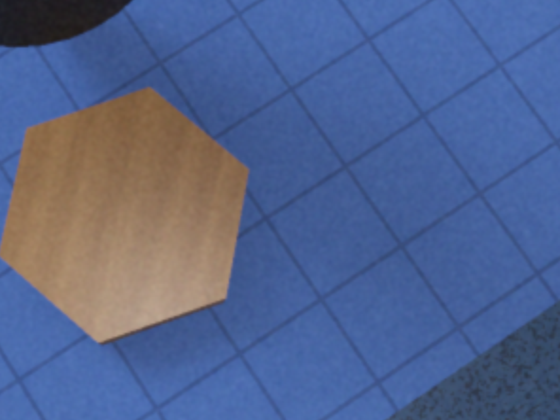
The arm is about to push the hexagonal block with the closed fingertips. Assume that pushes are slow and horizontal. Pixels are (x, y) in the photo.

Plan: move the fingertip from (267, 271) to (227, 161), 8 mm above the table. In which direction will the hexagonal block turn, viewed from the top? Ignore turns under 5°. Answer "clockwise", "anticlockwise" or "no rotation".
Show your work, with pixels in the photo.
In the photo, it goes mostly up.
The center of mass is at (125, 216).
The push's line passes right of the center of mass.
Pushing up, right of the center of mass, turns it counterclockwise.
Answer: anticlockwise
